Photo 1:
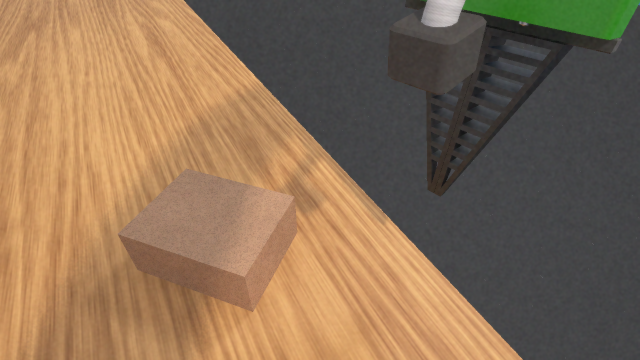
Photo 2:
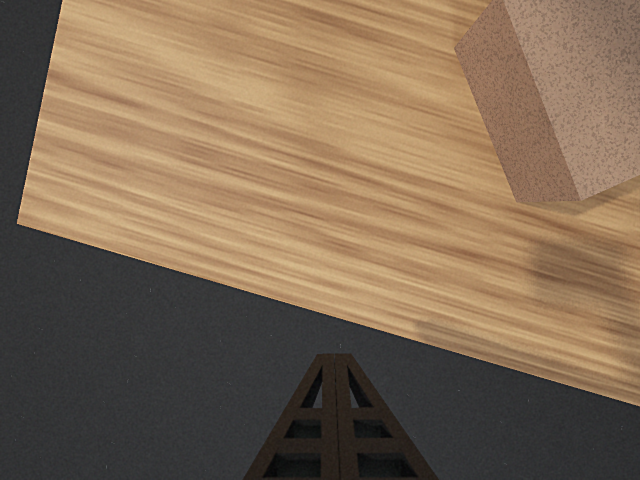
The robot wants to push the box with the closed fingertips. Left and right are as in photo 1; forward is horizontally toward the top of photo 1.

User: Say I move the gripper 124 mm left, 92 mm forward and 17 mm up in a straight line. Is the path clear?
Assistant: Yes
